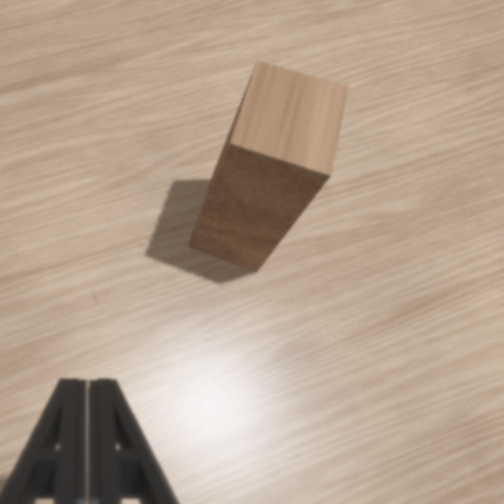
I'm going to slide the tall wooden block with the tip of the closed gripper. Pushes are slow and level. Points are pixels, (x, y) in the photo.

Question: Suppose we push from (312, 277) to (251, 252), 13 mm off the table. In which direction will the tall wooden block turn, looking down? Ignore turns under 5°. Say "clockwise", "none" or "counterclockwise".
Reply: clockwise

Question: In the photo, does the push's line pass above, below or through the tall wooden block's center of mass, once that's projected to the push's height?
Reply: Below it

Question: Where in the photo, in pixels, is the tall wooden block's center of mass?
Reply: (257, 177)

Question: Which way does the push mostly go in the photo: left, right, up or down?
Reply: left
